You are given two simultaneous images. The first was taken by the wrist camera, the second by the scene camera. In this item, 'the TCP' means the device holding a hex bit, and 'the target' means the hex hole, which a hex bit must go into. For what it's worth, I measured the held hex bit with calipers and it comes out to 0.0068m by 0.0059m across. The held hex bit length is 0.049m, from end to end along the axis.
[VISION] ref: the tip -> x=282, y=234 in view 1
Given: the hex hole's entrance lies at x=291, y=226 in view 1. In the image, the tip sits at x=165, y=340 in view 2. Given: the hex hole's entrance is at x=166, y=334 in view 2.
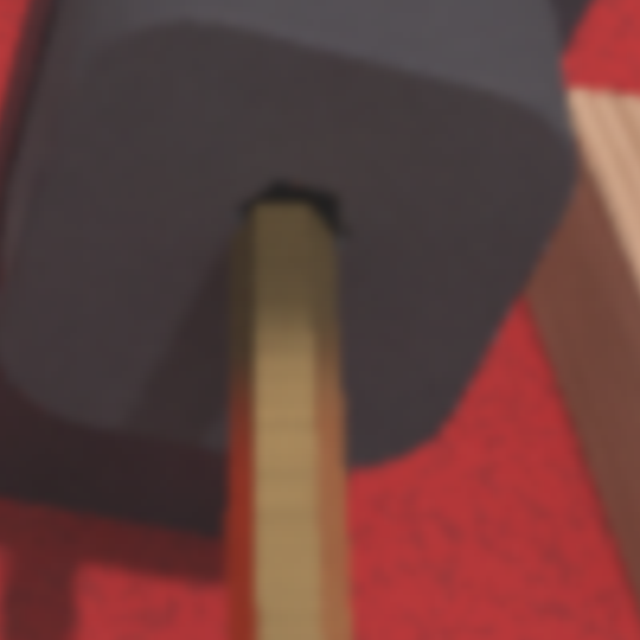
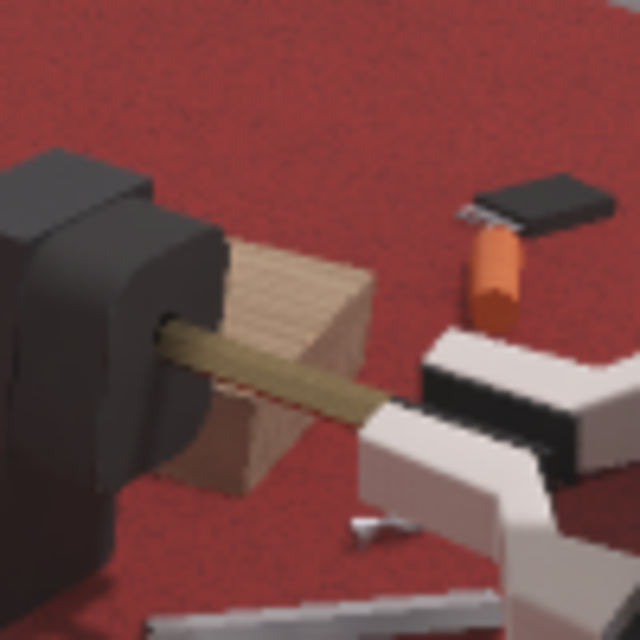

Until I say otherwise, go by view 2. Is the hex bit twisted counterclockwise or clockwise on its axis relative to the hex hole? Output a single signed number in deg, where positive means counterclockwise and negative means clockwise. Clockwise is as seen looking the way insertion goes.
+18
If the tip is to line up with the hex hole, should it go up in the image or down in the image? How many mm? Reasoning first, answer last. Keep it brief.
Tip at x=165, y=340, hex hole at x=166, y=334
Gap along the axis ≈ 0.2 mm
Pushed straight in, it lands at x=164, y=339
Its miss has a component of 5.8 px down in the image
Scale that way ≈ 6.72 px/mm
Offset = 5.8 / 6.72 = 0.9 mm
=> 0.9 mm up
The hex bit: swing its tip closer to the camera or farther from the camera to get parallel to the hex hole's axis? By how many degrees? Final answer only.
0°
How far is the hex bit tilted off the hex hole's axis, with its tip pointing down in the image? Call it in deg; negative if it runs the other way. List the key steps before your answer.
Tip at x=165, y=340
30 mm back along its center line: x=341, y=401
If it were straight, that would be at x=341, y=401
The difference has a component of 0.0 px down in the image
At about 6.92 px/mm, that's 0.0 / 6.92 = 0.0 mm
Its rear end leans asin(0.0 / 30) = 0° that way
=> 0
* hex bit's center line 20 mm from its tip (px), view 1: x=286, y=460
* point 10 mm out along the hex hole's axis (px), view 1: x=294, y=333
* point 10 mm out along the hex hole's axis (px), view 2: x=224, y=354
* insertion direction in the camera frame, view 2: [-0.80, -0.28, 0.54]
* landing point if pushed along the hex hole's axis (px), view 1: x=282, y=233
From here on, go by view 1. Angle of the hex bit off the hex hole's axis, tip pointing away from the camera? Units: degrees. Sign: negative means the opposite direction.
0
